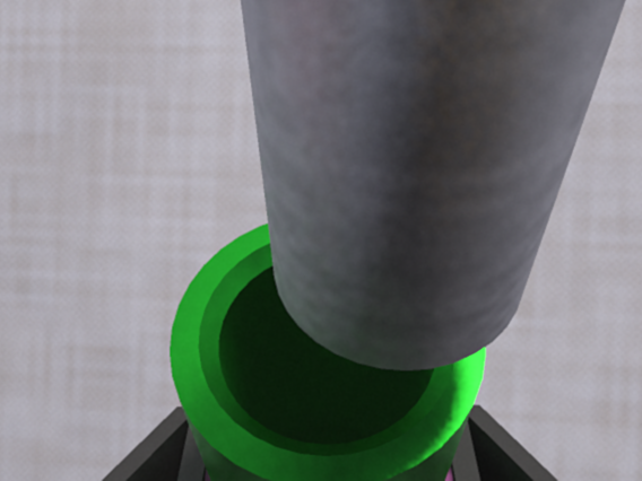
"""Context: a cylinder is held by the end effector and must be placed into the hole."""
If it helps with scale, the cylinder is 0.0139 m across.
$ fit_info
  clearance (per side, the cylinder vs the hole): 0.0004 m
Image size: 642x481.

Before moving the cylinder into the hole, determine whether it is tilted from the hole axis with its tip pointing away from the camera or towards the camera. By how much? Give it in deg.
towards, 1°
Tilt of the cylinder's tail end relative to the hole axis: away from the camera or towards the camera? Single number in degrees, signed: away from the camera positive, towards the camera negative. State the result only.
1
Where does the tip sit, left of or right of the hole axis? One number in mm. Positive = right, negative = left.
4
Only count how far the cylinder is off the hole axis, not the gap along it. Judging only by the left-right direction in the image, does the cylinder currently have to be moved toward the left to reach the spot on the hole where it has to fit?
Yes
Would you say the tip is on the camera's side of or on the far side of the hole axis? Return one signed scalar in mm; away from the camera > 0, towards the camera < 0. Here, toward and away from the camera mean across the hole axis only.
0
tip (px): (397, 259)
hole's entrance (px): (327, 328)
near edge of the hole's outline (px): (317, 436)
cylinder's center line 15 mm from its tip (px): (422, 19)
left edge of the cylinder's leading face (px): (275, 252)
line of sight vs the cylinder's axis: 39°
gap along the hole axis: 8 mm
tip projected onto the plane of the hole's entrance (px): (388, 334)
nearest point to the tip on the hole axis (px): (327, 252)
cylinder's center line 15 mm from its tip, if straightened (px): (427, 24)
